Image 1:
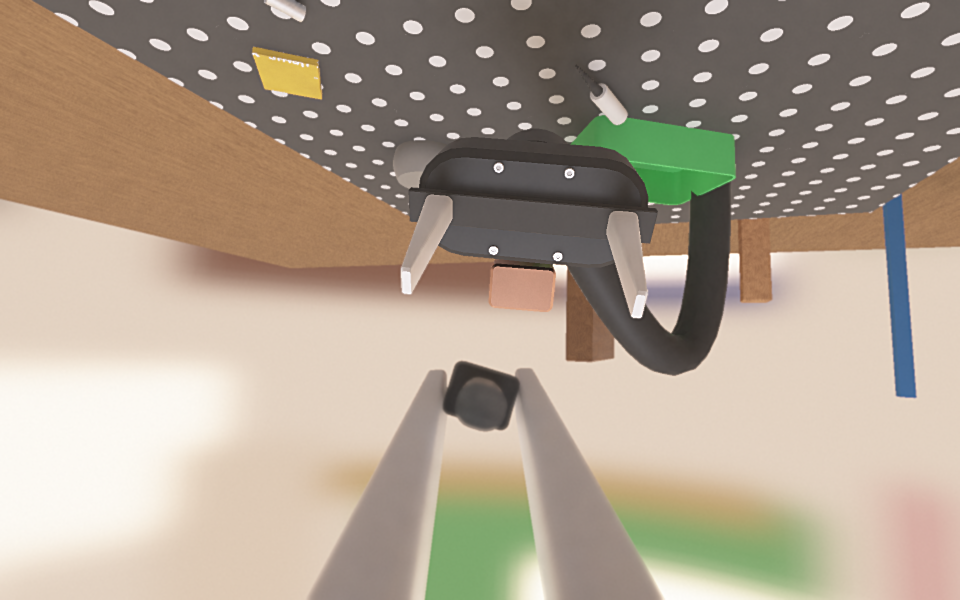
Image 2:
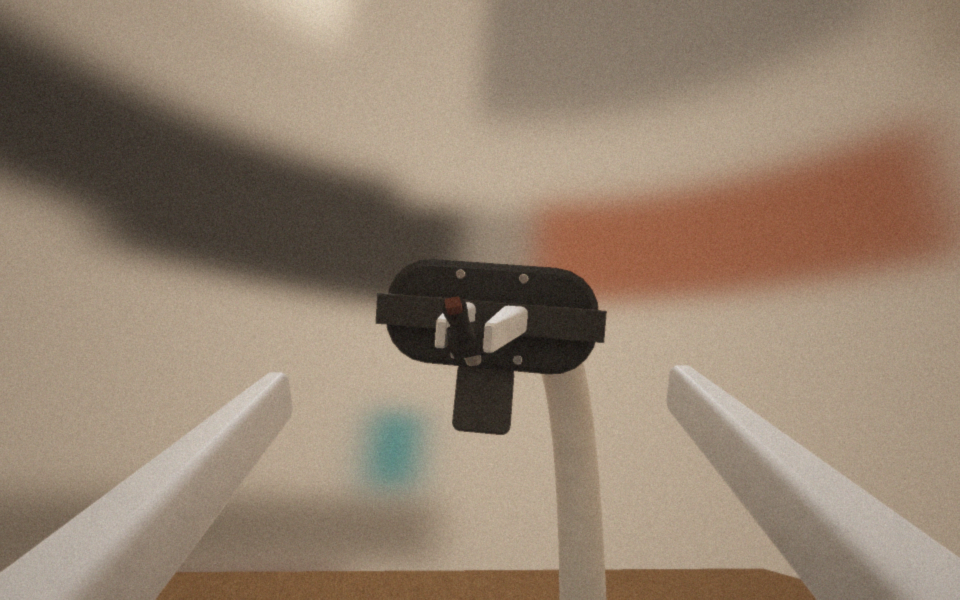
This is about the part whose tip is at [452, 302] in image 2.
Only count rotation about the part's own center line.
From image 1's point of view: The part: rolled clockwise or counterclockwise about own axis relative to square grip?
clockwise
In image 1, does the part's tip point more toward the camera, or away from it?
away
